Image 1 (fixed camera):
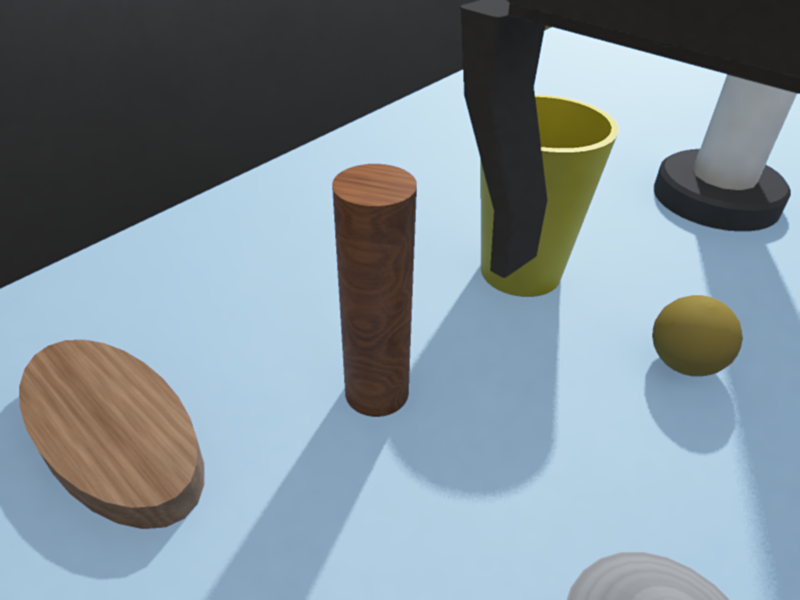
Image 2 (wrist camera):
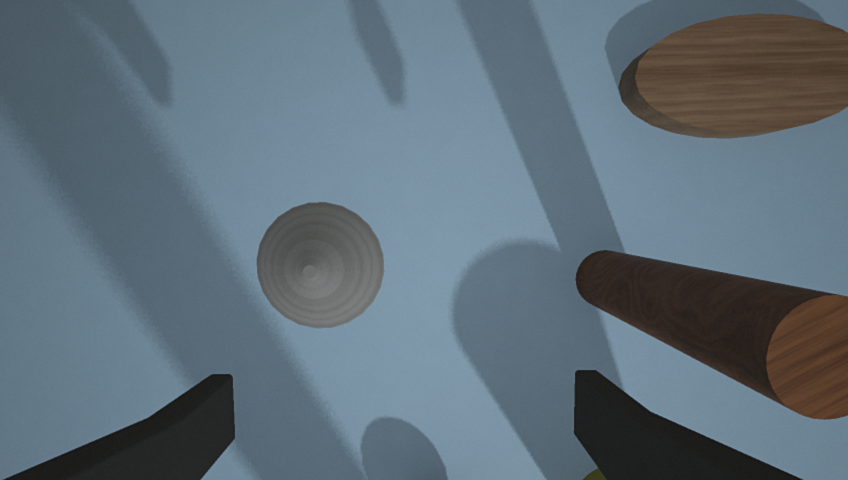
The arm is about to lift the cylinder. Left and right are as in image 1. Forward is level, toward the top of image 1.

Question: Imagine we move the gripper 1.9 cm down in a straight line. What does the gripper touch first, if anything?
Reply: Nothing
